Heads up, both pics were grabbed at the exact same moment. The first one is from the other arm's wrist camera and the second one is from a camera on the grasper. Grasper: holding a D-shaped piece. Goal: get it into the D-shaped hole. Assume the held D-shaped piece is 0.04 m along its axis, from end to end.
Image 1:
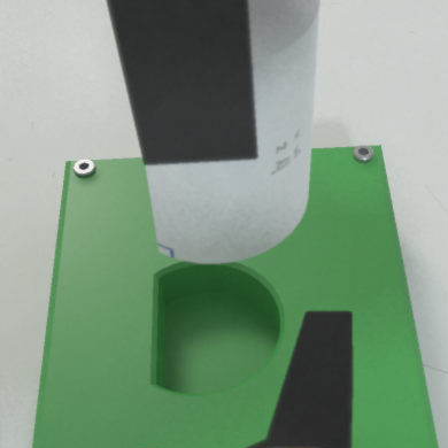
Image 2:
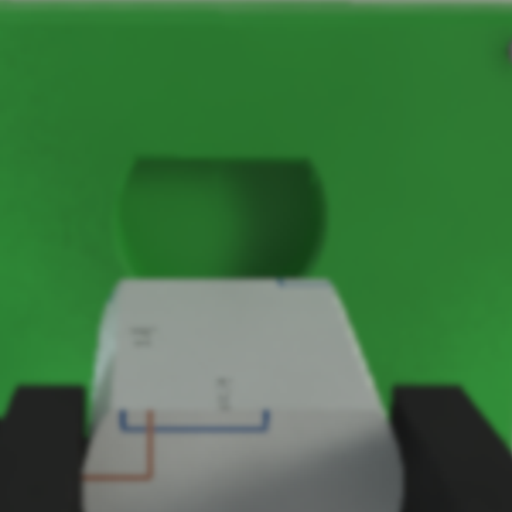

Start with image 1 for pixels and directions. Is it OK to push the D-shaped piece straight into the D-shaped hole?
Not yet. Tilt the D-shaped piece's rear end 2.2° left, pivoting on its leading end. Move the D-shaped piece 6.1 mm left and 2.3 mm away from the camera. Then slide it straight in.
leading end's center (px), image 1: [214, 189]
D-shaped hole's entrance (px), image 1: [202, 323]
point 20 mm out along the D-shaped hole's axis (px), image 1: [192, 267]
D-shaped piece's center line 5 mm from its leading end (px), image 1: [213, 169]
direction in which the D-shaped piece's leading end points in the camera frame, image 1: [-0.09, 0.61, 0.79]
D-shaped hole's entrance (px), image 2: [219, 221]
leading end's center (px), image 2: [223, 347]
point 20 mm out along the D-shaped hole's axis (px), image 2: [226, 253]
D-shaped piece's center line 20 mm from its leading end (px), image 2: [231, 410]
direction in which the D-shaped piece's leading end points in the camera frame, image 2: [0.00, -0.34, 0.94]
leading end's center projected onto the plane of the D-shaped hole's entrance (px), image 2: [208, 258]
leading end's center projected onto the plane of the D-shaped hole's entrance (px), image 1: [232, 327]
